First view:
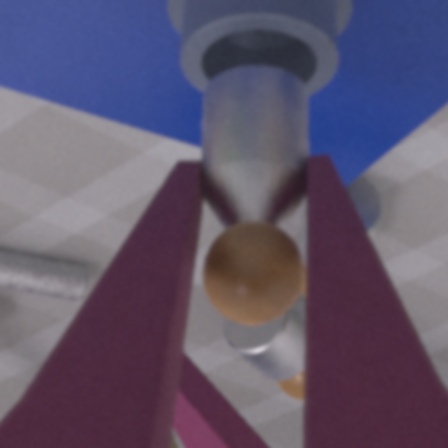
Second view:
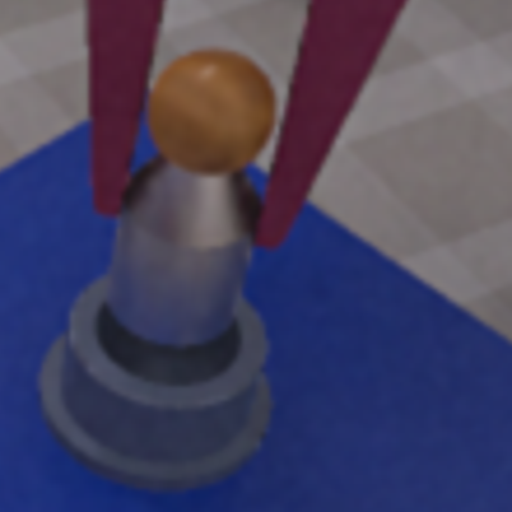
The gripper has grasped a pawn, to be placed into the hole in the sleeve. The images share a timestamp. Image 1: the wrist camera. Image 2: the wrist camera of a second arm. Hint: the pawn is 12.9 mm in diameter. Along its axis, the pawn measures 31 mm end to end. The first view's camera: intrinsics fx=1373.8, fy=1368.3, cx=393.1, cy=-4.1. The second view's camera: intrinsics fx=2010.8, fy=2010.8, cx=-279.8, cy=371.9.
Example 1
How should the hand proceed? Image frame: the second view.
It's lined up and straight, so guide it straight in.
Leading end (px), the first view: (256, 92)
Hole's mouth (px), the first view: (259, 64)
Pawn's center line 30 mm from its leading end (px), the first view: (252, 314)
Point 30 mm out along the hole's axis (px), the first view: (256, 278)
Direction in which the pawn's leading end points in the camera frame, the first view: [-0.05, -0.78, 0.62]
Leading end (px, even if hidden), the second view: (170, 301)
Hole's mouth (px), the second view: (167, 331)
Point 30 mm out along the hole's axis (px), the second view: (217, 105)
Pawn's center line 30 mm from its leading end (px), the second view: (221, 68)
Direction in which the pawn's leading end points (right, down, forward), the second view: [0.02, 0.67, 0.75]
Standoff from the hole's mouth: 4 mm
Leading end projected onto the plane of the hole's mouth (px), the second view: (164, 331)
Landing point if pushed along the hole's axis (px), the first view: (256, 64)
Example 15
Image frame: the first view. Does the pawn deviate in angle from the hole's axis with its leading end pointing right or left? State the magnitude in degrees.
0 degrees
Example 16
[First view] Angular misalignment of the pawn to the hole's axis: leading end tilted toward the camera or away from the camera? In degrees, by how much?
0 degrees
